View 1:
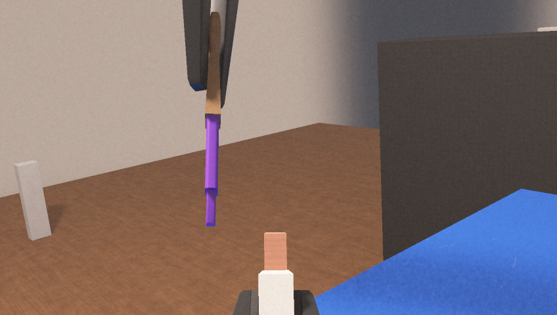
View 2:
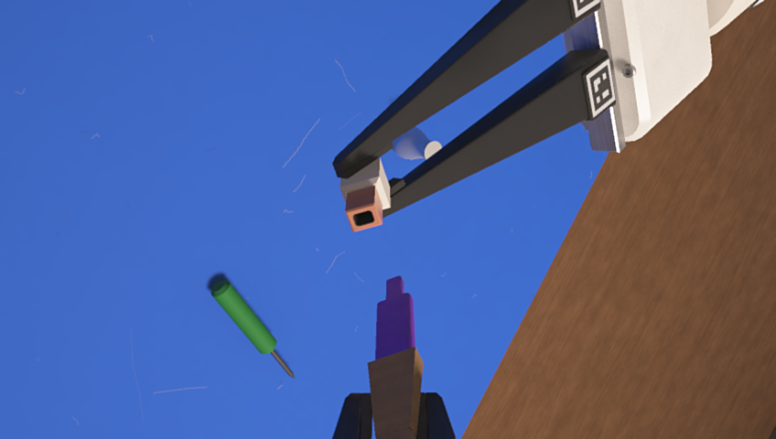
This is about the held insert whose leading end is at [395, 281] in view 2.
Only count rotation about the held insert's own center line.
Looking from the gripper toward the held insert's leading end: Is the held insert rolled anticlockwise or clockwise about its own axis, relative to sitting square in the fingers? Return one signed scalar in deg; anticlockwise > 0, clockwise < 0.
22
